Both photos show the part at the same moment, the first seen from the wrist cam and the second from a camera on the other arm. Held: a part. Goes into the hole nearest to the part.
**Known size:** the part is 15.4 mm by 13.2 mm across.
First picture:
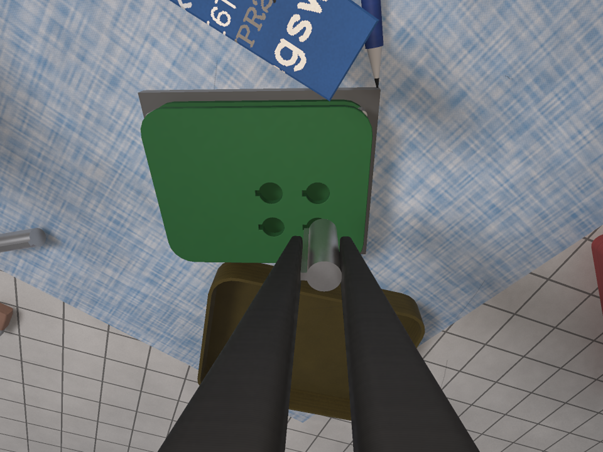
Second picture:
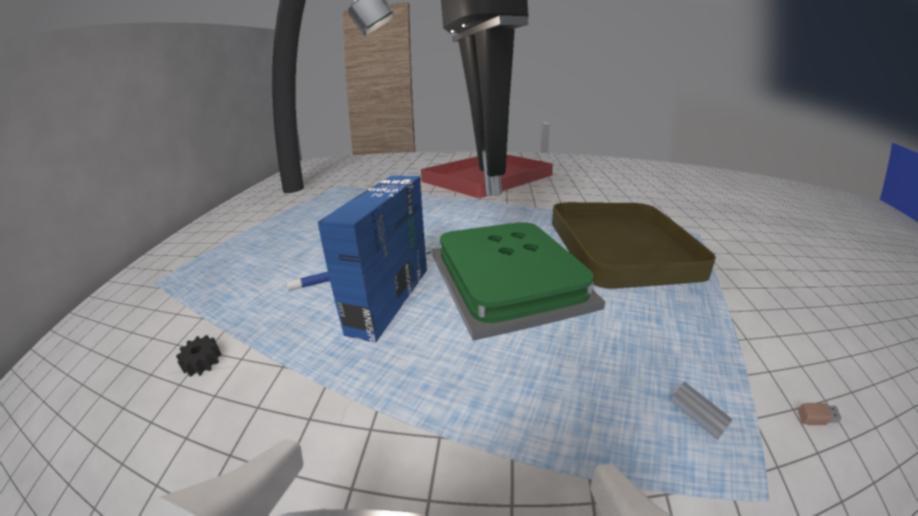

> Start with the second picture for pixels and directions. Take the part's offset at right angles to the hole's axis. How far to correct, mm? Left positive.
-1.1 mm
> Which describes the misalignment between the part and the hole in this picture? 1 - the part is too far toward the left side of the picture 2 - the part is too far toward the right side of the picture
1
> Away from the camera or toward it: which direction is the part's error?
Away from the camera.
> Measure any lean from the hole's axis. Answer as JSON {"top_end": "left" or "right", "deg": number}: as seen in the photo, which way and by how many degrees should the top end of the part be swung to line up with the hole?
{"top_end": "right", "deg": 6}
